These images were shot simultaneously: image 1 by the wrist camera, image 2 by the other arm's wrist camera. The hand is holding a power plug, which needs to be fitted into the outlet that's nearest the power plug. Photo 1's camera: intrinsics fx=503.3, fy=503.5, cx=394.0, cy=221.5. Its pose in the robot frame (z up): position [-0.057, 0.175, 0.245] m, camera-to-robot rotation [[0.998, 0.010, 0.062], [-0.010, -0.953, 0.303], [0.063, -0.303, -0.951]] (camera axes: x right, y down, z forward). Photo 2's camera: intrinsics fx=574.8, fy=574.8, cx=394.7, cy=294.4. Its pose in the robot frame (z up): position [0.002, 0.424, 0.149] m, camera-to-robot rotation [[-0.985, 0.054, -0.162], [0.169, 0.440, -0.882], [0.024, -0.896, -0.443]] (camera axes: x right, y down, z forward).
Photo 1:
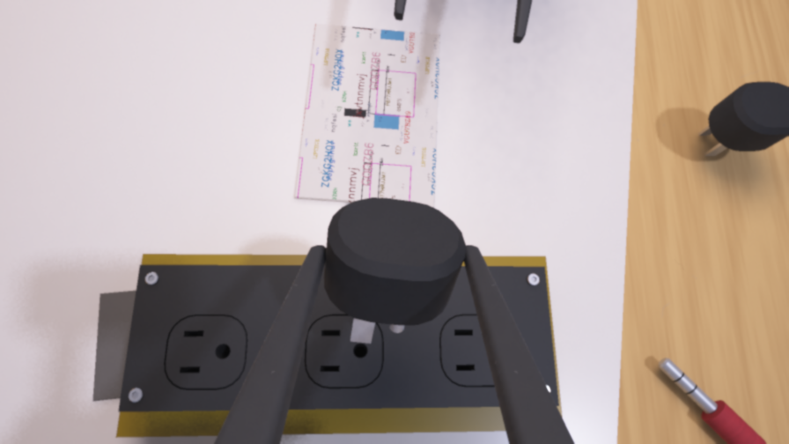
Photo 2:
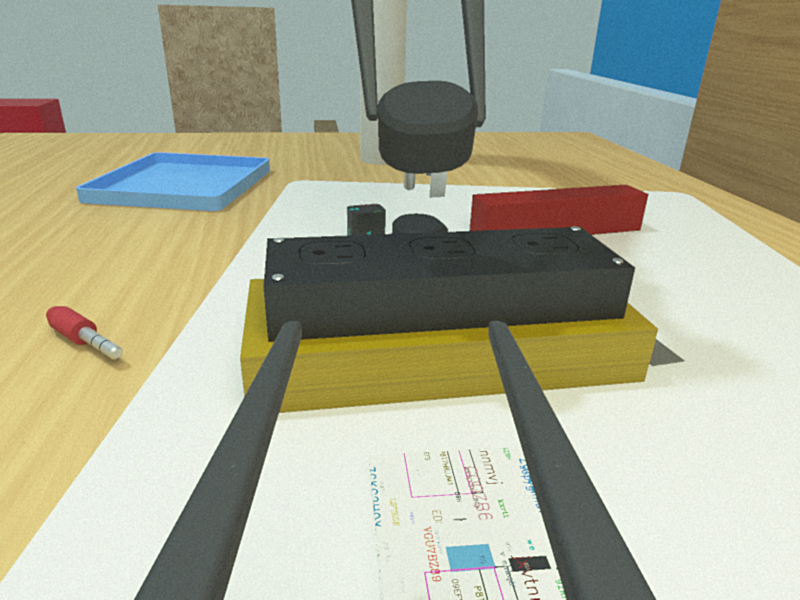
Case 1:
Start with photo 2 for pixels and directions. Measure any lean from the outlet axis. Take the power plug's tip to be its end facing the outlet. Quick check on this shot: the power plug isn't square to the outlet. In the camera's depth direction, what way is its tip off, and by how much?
Away from the camera, 29°

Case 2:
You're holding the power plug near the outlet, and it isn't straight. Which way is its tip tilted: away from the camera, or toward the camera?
away

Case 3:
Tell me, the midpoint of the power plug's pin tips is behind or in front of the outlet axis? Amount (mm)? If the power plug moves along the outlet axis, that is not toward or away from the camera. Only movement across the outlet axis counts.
in front, 8.5 mm

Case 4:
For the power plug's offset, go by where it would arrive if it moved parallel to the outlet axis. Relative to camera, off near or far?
Near

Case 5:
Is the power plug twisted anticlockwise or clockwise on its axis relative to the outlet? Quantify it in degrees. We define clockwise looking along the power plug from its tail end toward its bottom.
clockwise, 5 degrees

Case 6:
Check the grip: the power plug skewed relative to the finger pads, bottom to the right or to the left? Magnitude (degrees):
right, 9 degrees
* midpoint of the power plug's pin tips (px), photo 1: [378, 325]
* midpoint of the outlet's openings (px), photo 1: [344, 350]
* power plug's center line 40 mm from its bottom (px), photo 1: [397, 236]
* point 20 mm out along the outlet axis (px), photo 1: [342, 347]
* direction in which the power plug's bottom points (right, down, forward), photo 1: [-0.15, 0.72, 0.68]
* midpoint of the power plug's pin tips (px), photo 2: [423, 186]
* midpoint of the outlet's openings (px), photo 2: [441, 247]
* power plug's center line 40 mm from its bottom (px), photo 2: [427, 107]
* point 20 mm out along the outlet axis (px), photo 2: [444, 205]
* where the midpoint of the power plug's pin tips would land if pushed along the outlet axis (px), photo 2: [420, 253]
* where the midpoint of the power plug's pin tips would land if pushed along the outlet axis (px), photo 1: [375, 334]

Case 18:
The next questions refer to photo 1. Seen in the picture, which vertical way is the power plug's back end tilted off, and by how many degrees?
Up, 29°

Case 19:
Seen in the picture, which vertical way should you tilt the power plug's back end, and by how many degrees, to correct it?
Down, 29°

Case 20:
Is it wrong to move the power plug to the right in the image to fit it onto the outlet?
Yes
